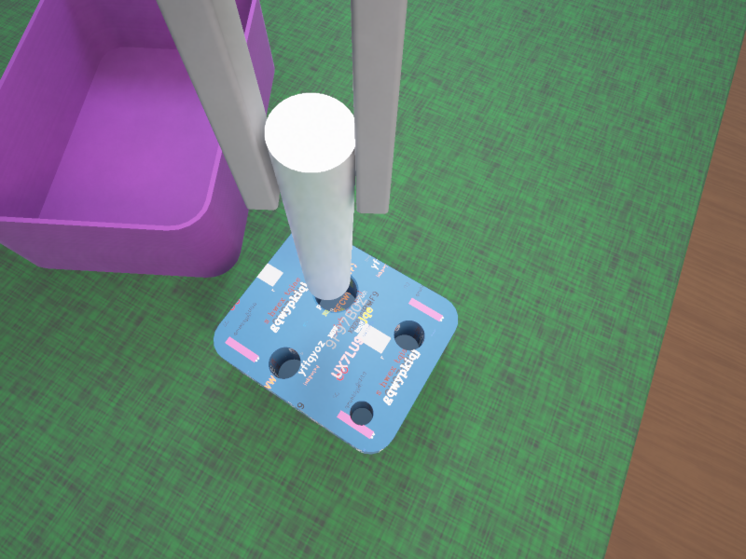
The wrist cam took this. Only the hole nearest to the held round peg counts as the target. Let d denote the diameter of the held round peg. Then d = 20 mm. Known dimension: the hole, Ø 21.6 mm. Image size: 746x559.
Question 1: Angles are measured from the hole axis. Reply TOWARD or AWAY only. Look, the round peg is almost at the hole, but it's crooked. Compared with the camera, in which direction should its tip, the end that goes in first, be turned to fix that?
TOWARD
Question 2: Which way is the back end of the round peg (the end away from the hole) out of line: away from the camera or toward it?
Toward it
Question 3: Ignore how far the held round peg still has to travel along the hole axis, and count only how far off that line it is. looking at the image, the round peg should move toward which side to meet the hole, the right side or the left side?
the right side
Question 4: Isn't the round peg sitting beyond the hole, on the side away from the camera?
No
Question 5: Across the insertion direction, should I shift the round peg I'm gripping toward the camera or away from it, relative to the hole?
I should shift it away from the camera.
